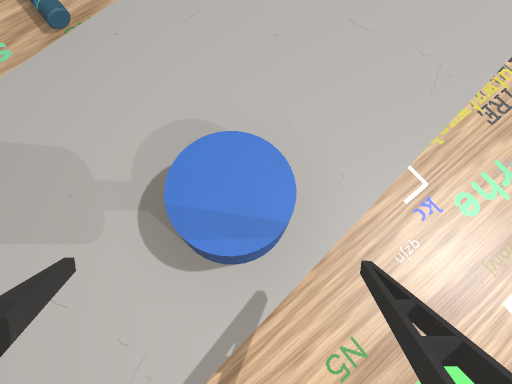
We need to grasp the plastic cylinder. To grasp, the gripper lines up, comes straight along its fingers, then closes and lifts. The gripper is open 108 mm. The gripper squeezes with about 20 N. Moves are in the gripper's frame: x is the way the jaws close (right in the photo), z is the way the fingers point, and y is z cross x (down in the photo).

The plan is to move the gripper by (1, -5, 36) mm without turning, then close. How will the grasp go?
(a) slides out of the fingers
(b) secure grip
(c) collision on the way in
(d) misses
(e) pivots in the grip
a

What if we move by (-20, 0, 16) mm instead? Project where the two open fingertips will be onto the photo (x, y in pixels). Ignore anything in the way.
(43, 245) and (301, 248)

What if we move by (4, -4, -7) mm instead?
(75, 264) and (377, 267)

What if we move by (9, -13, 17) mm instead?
(114, 216) and (373, 219)

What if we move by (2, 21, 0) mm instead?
(86, 311) and (360, 313)

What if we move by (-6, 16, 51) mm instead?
(111, 245) and (317, 247)

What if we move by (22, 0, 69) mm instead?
(172, 206) and (364, 208)

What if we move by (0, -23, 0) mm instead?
(67, 206) and (367, 211)
